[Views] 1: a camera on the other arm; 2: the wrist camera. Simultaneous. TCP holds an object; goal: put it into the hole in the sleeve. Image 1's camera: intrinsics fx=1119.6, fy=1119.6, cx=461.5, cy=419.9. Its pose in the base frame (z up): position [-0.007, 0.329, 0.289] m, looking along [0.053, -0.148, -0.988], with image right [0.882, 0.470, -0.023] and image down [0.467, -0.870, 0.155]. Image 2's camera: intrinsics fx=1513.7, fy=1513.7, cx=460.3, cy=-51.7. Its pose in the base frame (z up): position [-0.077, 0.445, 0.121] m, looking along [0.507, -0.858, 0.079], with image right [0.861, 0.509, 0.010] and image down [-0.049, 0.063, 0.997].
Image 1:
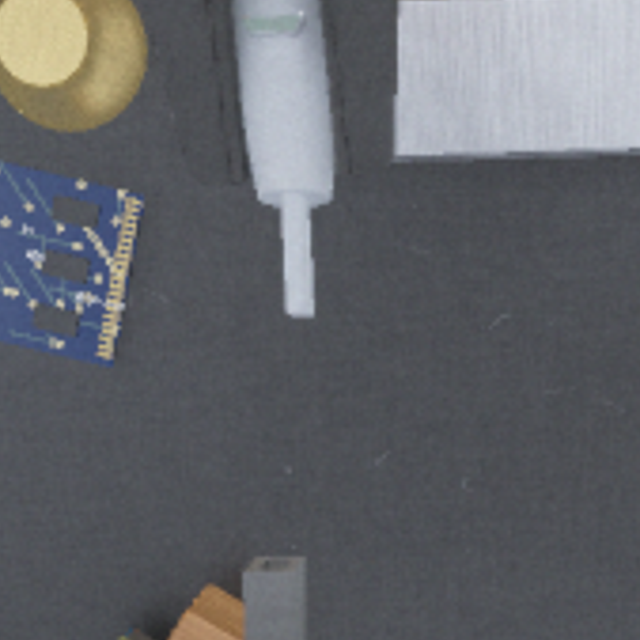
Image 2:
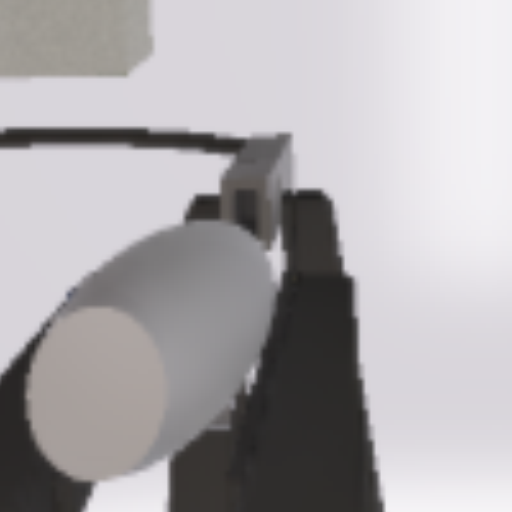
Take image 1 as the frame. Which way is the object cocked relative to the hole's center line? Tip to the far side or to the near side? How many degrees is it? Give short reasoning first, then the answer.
If it were straight, the object would be seen about 91° from end-on
It's seen about 96° from end-on
Its tail end leans 96 - 91 = 5° to the far side, so its tip points to the near side
So: near side, 5°

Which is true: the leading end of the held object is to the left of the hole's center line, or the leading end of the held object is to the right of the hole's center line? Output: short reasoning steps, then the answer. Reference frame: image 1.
Tip at [300, 314], hole at [274, 564]
Gap along the axis ≈ 28.6 mm
Pushed straight in, it lands at [303, 564]
Its miss has a component of 28.7 px right
Scale that way ≈ 8.82 px/mm
Offset = 28.7 / 8.82 = 3.3 mm
So: right

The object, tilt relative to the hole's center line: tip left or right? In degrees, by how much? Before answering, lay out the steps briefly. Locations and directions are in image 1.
Tip at [300, 314]
30 mm back along its center line: [288, 49]
If it were straight, that would be at [297, 41]
The difference has a component of 9.0 px left
At about 9.06 px/mm, that's 9.0 / 9.06 = 1.0 mm
Its tail end leans asin(1.0 / 30) = 2° that way, so its tip points right
So: right, 2°
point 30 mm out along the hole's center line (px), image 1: [271, 301]
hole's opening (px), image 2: [245, 214]
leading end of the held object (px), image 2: [250, 267]
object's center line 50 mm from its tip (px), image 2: [133, 363]
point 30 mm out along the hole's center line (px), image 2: [214, 271]
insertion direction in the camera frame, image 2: [-0.04, -0.01, 1.00]
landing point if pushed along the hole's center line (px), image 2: [274, 213]

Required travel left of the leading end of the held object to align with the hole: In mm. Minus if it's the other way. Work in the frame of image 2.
3.3

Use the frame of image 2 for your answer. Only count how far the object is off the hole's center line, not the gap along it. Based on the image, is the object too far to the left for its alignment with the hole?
No

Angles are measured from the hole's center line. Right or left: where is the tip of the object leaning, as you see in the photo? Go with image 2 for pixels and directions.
right

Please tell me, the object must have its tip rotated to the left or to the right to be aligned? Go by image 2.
To the left.
